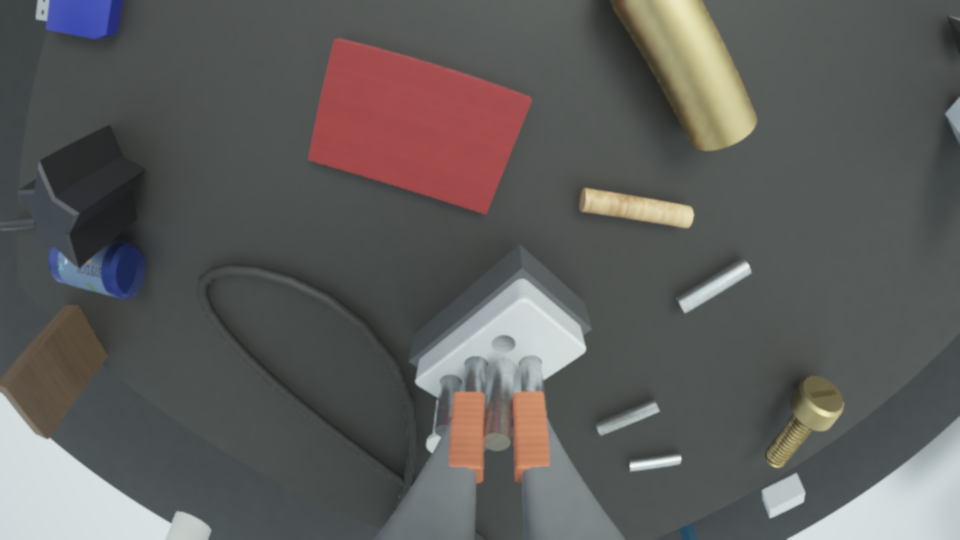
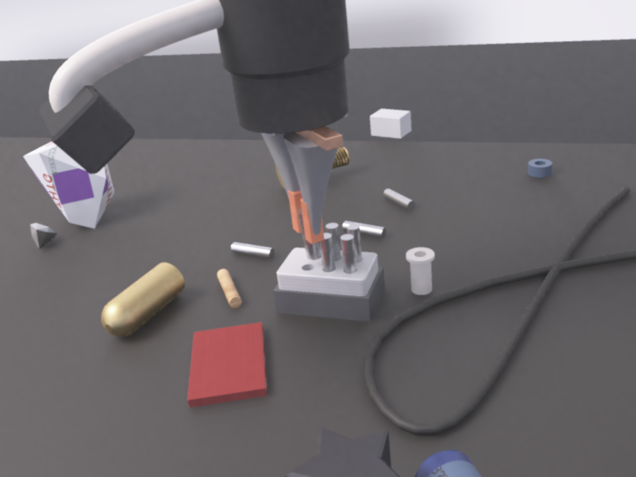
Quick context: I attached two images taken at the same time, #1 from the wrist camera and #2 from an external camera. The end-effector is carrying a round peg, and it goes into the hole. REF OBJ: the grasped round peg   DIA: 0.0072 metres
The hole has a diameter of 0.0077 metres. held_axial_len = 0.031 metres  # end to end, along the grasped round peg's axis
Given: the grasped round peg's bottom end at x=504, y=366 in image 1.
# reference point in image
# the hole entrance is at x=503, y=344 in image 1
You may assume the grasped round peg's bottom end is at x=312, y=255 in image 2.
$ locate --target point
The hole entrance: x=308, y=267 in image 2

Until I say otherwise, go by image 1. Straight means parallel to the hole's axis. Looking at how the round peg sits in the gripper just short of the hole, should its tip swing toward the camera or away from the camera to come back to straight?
Its tip should swing 6° toward the camera.

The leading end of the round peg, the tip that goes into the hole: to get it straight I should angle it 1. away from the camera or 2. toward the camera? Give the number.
2

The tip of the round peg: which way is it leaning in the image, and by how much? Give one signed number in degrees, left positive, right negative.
-5°

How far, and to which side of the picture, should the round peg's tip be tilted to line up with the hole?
5° to the left

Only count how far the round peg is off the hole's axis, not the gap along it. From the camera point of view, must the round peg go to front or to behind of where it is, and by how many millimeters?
To front, 3.9 mm

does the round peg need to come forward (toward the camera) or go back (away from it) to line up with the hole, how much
forward, 3.9 mm
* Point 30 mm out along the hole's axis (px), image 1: x=505, y=420
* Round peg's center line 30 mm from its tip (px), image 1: x=496, y=440
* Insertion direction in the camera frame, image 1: [0.02, -0.54, 0.84]
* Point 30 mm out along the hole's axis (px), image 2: x=302, y=220
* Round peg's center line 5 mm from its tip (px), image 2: x=311, y=248
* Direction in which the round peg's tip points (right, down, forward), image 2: [0.15, 0.82, 0.55]
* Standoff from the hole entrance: 6.2 mm
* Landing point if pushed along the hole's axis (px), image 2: x=314, y=265
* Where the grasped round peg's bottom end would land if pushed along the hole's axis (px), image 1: x=503, y=352

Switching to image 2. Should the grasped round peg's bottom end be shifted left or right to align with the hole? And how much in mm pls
Left, 3.5 mm

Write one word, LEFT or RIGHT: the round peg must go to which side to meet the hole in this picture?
LEFT
